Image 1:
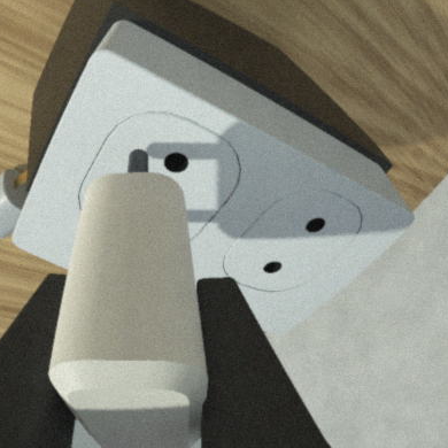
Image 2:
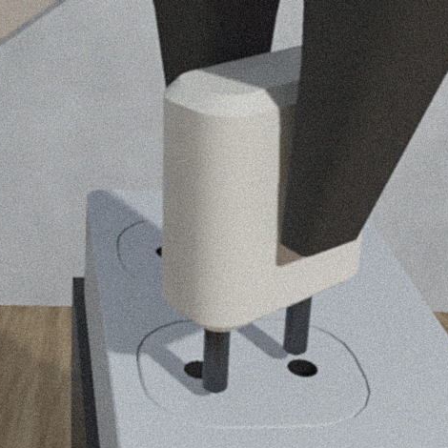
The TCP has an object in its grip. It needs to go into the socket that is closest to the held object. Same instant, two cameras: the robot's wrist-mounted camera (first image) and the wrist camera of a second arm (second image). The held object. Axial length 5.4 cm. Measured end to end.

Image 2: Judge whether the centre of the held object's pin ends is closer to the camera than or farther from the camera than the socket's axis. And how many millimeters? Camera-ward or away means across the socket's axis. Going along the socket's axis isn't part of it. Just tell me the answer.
closer, 3.6 mm
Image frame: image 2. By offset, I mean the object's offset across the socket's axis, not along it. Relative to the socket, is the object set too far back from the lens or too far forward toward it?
Too far forward toward the lens, 3.6 mm.
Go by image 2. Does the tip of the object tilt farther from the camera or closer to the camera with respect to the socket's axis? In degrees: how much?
closer, 1 deg
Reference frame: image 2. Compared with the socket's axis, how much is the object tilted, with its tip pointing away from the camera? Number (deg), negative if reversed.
-1
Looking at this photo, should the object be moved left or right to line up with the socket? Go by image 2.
It should be moved left.
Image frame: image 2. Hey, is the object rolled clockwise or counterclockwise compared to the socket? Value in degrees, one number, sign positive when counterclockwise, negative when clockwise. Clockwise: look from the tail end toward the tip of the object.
+31
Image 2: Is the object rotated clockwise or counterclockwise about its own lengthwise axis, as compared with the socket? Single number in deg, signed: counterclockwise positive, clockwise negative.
+31
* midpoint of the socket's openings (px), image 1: [156, 191]
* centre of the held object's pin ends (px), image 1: [141, 191]
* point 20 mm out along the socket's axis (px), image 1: [151, 254]
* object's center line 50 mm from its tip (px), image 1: [138, 406]
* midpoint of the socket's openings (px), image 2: [251, 368]
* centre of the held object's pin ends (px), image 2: [256, 368]
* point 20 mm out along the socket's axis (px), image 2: [265, 273]
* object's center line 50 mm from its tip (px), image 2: [274, 91]
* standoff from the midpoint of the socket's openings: 2.8 mm
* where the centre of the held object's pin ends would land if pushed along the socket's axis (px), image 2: [254, 381]
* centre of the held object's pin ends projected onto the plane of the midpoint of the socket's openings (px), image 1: [142, 184]
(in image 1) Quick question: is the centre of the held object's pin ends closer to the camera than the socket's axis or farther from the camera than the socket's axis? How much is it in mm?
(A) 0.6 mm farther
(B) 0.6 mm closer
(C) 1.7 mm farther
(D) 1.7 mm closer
D
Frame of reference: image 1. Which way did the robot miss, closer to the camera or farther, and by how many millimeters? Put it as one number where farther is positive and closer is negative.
-1.7 mm
